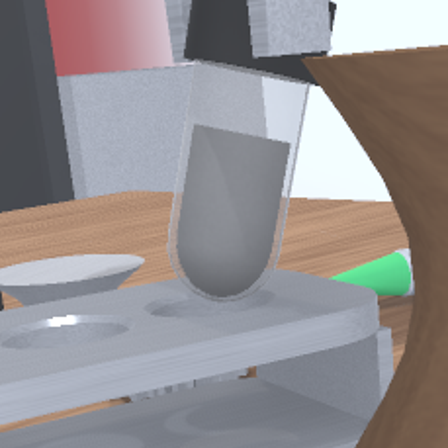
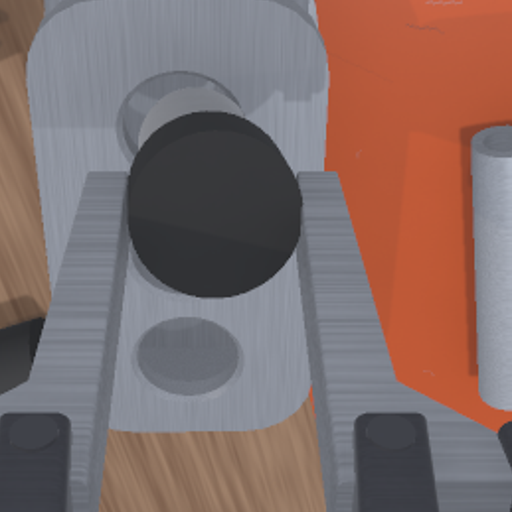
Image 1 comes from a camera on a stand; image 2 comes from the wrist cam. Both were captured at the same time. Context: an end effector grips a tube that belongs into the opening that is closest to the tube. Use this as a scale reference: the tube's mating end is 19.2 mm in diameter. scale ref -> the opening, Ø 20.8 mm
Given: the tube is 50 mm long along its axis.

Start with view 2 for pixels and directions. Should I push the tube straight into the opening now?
Not yet. Swing the tube's tail end 4 degrees left and 16 degrees to the far side, pivoting on its tip. Shift the tube 2.0 mm left. Then push it straight in.
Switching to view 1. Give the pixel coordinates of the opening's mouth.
(210,302)
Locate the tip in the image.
(214,299)
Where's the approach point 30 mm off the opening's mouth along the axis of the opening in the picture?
(189,122)
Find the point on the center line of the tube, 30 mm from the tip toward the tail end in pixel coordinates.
(244,121)
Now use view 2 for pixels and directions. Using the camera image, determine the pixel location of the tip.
(192,132)
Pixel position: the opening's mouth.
(181,130)
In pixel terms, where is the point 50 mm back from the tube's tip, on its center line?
(215,215)
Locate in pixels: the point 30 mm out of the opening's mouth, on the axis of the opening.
(176,222)
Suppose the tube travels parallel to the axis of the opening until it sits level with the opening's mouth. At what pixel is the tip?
(192,130)
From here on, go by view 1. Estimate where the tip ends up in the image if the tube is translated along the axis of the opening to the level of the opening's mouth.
(215,303)
